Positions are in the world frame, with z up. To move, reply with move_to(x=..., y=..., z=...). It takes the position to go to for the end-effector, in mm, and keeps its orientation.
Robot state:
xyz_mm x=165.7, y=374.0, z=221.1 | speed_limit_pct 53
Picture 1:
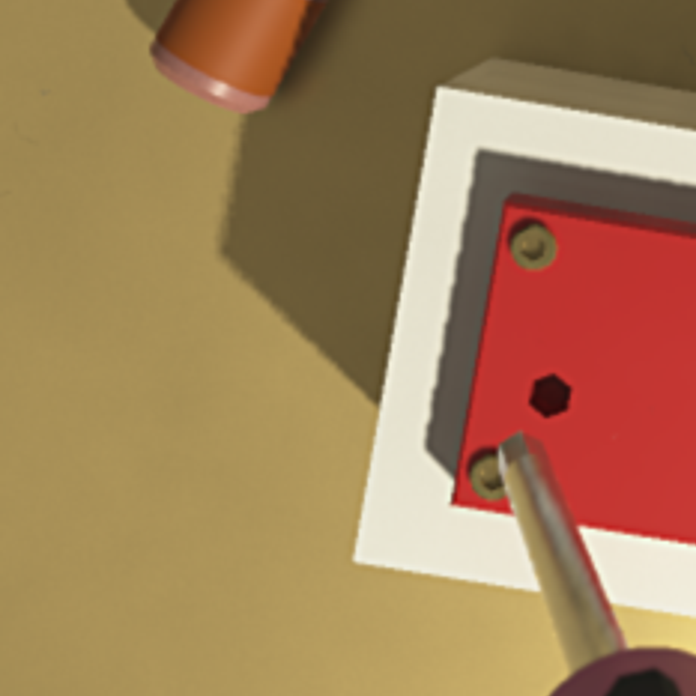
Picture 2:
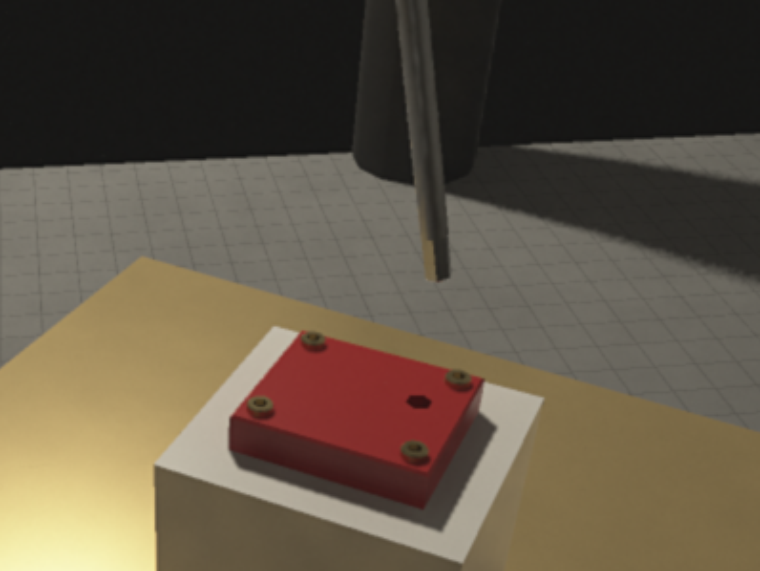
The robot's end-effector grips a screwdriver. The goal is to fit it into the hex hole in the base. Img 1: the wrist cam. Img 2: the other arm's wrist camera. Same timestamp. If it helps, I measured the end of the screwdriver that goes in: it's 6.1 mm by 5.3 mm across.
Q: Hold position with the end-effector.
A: move_to(x=165.7, y=374.0, z=221.1)
